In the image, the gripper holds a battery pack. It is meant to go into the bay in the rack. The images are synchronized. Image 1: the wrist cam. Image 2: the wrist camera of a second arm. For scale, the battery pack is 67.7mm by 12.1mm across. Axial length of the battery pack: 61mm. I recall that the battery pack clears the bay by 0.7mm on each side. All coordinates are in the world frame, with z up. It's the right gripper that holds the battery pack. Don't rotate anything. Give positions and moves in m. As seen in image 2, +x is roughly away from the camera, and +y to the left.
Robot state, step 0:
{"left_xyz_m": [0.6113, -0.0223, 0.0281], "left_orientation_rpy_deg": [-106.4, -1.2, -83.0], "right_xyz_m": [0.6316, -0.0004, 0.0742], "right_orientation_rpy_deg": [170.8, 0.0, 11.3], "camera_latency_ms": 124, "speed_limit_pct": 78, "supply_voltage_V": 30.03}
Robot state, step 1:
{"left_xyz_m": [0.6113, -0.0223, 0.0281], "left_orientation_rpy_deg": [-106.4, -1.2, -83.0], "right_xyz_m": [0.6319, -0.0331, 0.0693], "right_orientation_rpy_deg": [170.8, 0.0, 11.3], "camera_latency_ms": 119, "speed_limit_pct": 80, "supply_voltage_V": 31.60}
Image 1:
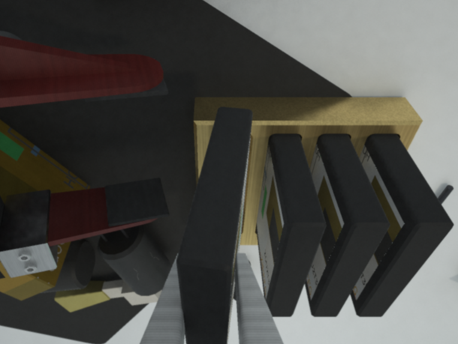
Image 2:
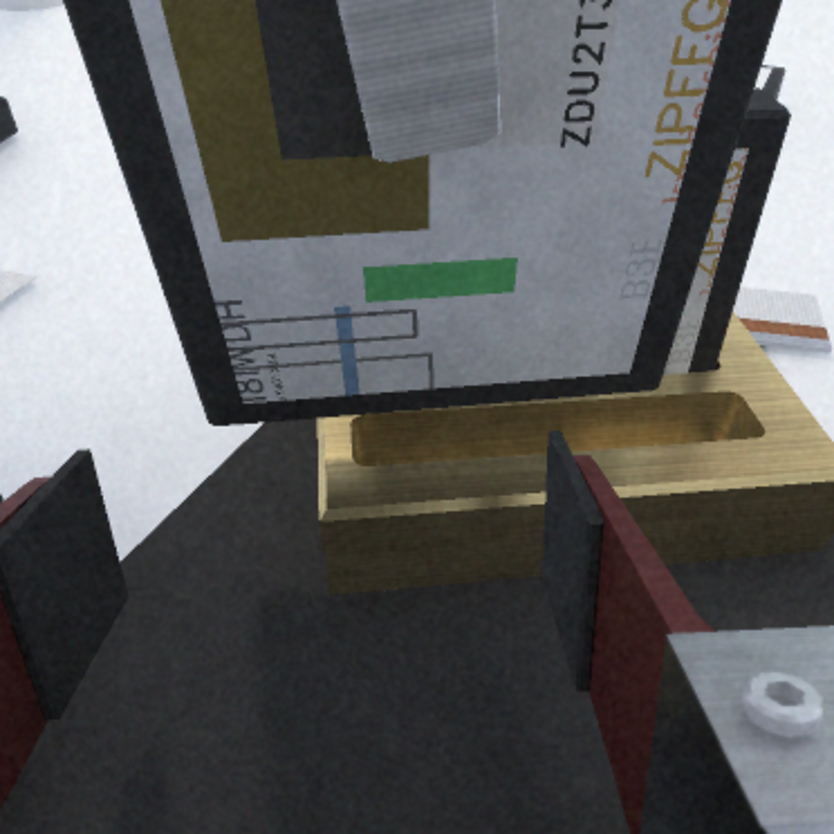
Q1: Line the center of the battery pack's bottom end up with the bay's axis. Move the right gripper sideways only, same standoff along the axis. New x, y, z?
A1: [0.6379, -0.0532, 0.0693]
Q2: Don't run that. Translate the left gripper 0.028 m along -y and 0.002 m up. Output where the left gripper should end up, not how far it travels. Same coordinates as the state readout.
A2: [0.6113, -0.0503, 0.0301]
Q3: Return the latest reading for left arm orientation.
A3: [-106.4, -1.2, -83.0]
